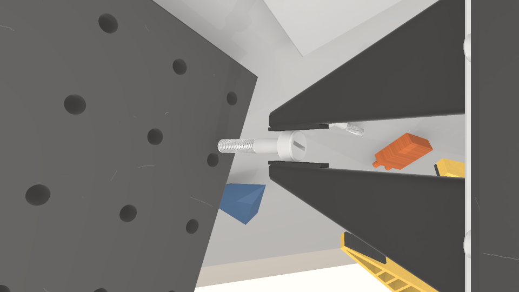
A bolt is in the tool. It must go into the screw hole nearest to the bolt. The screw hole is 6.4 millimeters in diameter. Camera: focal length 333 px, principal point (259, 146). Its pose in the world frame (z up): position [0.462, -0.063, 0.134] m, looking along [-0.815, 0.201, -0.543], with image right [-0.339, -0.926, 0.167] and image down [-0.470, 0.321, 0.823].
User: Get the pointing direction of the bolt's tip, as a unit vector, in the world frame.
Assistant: [-0.27, 0.84, -0.48]
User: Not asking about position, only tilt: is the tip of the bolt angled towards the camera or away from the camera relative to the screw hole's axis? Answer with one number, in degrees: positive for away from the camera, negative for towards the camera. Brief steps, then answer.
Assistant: Tip at (222, 145)
30 mm back along its center line: (277, 145)
If it were straight, that would be at (273, 150)
The difference has a component of 3.2 px away from the camera
At about 1.75 px/mm, that's 3.2 / 1.75 = 1.8 mm
Its rear end leans asin(1.8 / 30) = 3° that way, so its tip points towards the camera
So: -3
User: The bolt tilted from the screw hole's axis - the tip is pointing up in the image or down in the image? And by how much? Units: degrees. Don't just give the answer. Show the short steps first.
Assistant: Tip at (222, 145)
30 mm back along its center line: (277, 145)
If it were straight, that would be at (273, 150)
The difference has a component of 5.3 px up in the image
At about 2.65 px/mm, that's 5.3 / 2.65 = 2.0 mm
Its rear end leans asin(2.0 / 30) = 4° that way, so its tip points down in the image
So: 4° down
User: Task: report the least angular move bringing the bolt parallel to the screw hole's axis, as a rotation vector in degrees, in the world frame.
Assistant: [-5, 0, 2]
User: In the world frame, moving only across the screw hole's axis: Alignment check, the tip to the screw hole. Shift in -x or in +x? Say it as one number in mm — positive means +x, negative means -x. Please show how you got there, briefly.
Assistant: Move down in the image ≈ 6.5 mm, along [-0.40, 0.42, 0.82]
Move away from the camera ≈ -2.3 mm, along [-0.87, -0.46, -0.19]
x: 6.5 × -0.4 + -2.3 × -0.87 = -0.6 mm
So: -0.6
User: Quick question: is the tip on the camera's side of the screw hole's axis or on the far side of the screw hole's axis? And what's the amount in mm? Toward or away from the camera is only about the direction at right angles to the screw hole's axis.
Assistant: 2.3 mm to the far side
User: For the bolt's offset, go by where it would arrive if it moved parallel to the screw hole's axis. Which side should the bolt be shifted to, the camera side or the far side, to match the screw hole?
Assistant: The camera side, 2.3 mm.
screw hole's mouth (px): (213, 159)
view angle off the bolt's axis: 43°
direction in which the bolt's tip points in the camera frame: [-0.76, 0.00, 0.65]
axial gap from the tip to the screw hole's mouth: 2.3 mm
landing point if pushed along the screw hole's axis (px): (218, 145)
